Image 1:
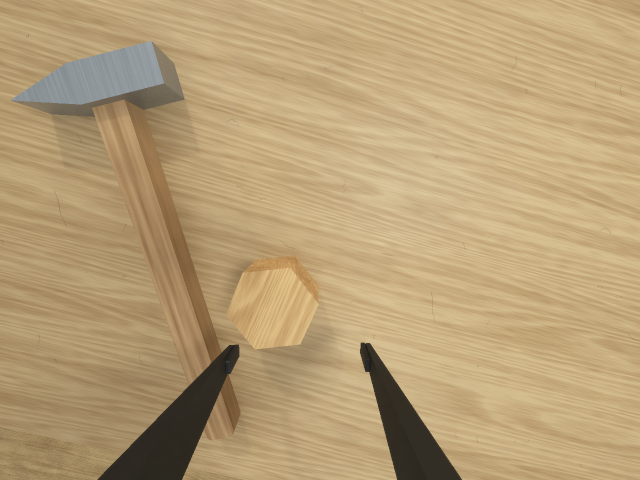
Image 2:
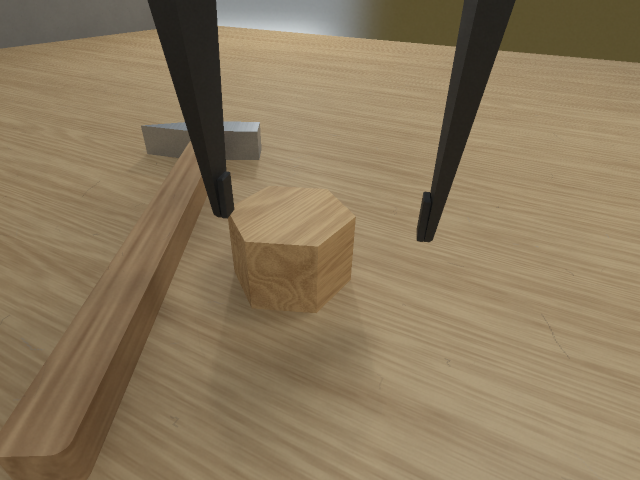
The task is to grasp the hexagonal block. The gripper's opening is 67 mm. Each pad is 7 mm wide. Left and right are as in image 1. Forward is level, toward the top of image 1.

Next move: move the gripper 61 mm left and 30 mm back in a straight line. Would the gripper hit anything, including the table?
No
